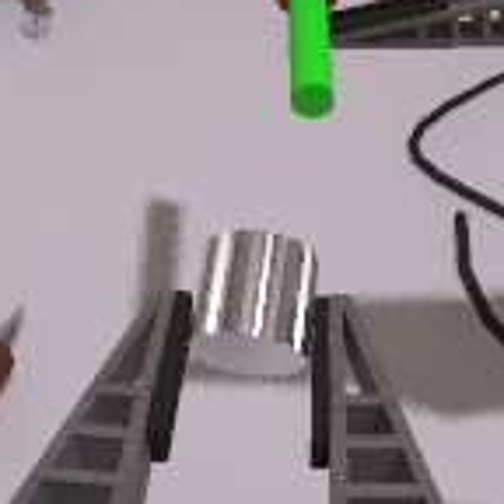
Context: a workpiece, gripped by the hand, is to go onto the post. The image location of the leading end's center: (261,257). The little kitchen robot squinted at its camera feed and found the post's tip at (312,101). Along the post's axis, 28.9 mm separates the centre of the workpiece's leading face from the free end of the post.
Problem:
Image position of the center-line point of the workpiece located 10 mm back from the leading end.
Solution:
(250,329)

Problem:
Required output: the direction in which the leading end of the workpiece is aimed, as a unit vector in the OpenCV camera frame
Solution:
[0.10, -0.80, 0.59]

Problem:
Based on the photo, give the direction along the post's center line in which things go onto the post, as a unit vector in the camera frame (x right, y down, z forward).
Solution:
[-0.04, -0.64, 0.77]

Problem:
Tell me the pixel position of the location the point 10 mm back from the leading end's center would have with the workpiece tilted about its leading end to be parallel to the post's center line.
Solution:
(260,320)

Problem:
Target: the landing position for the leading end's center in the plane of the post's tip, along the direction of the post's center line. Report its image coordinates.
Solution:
(263,113)

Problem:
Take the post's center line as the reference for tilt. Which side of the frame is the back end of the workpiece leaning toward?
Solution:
Left

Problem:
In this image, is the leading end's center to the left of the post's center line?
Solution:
yes

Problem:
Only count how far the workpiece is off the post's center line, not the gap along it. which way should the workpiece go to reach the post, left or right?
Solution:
right

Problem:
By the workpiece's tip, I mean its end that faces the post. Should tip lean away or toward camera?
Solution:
away

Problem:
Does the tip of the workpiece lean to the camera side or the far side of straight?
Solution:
It leans to the camera side, by 14°.
